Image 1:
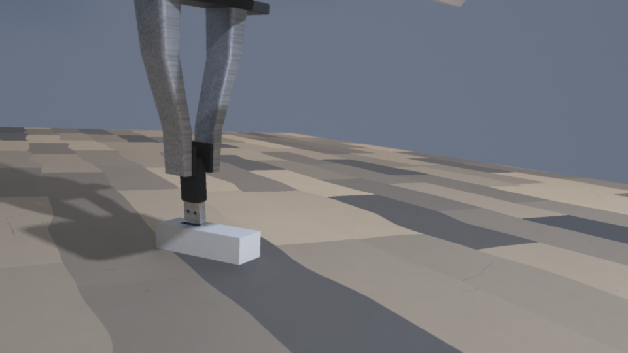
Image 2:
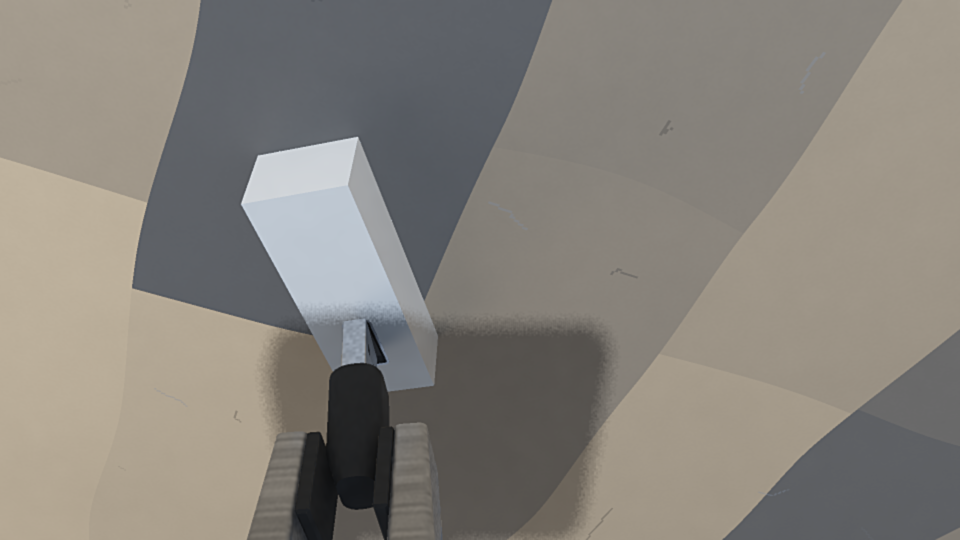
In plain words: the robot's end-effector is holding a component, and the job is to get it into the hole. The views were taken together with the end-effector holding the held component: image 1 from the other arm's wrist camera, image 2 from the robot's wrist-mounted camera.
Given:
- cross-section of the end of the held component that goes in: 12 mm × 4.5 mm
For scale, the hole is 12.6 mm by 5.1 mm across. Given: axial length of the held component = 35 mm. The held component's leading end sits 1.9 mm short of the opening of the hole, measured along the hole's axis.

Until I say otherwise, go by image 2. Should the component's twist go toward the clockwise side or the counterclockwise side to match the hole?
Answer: counterclockwise

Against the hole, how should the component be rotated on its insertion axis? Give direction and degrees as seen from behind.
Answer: Anticlockwise 7.4°

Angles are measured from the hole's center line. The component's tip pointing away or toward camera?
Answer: away

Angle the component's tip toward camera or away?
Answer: toward

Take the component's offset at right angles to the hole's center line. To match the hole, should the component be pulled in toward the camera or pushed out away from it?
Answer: Pushed out

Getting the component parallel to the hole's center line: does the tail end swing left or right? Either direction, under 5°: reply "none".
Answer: Left

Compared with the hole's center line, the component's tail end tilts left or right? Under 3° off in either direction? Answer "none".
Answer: Right

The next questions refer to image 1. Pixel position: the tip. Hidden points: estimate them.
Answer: (195, 221)

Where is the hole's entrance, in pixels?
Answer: (190, 223)

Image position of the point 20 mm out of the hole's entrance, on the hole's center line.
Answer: (191, 187)

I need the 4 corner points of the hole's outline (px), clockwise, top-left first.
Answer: (178, 223), (184, 221), (202, 224), (196, 226)

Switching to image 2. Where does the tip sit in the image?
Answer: (360, 340)

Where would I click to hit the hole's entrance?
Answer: (366, 344)

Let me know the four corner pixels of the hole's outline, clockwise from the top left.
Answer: (343, 324), (368, 321), (387, 362), (364, 365)

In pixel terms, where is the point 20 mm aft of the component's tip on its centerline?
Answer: (359, 421)

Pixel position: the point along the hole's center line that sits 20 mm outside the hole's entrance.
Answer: (353, 426)

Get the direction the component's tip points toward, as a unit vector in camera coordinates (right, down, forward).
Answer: [-0.09, -0.66, 0.75]

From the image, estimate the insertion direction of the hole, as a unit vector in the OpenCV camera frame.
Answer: [0.03, -0.69, 0.72]

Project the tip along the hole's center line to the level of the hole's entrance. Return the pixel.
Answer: (361, 333)

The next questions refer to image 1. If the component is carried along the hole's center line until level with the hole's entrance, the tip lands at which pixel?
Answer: (195, 224)
